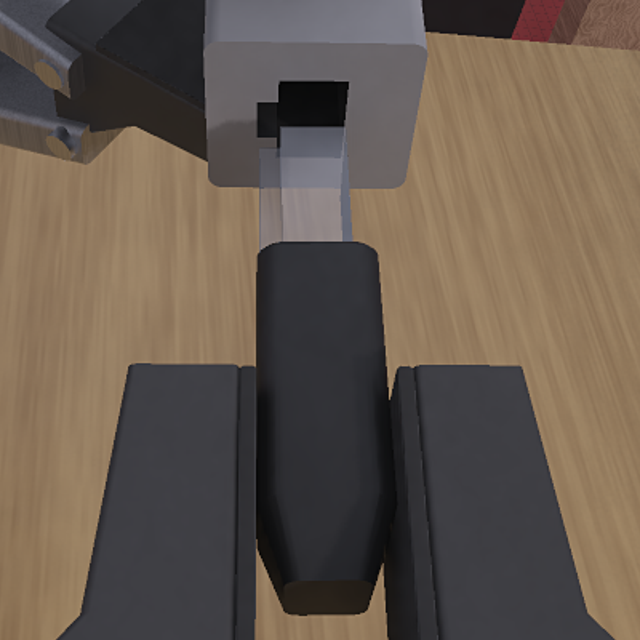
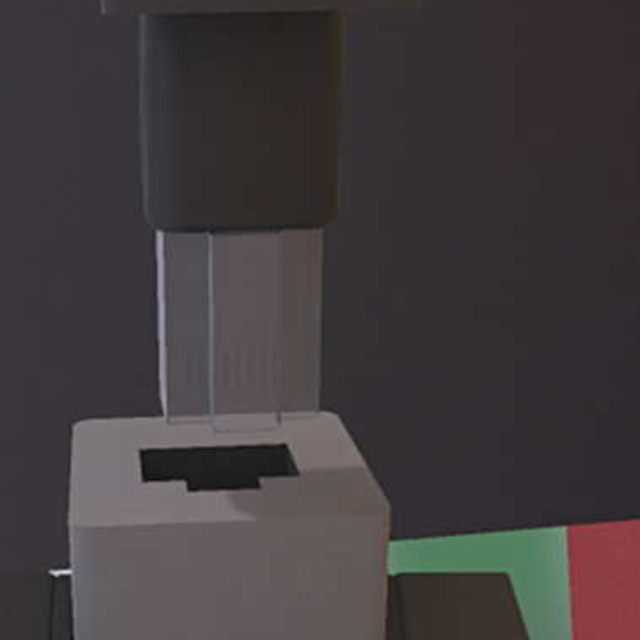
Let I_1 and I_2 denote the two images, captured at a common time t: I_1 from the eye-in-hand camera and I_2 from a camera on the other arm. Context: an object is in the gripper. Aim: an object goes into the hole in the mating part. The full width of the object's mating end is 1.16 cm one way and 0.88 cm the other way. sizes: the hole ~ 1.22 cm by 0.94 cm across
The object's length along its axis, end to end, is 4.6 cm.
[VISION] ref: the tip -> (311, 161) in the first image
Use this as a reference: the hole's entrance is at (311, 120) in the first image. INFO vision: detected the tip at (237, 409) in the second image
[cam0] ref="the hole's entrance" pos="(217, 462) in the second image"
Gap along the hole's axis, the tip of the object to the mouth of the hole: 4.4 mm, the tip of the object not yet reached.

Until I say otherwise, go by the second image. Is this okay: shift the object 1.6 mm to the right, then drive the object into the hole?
Not yet. That move goes the wrong way. Shift the object 1.6 mm to the left. Then slide it straight in.

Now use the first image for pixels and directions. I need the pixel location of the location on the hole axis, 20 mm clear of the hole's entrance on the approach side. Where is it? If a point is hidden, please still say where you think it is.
(316, 275)

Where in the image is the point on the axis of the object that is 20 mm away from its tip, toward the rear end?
(317, 323)

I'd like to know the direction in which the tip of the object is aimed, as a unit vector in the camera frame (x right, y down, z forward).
[-0.01, -0.79, 0.61]

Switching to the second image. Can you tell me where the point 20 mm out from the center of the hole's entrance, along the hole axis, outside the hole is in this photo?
(215, 211)

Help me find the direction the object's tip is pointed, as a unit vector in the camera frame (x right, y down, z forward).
[0.02, 0.96, 0.30]

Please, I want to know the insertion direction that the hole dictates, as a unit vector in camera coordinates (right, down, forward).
[0.02, 0.95, 0.30]

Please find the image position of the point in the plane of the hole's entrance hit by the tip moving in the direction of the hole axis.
(237, 461)

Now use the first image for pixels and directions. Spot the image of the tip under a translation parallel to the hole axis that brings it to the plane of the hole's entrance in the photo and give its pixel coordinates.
(310, 130)
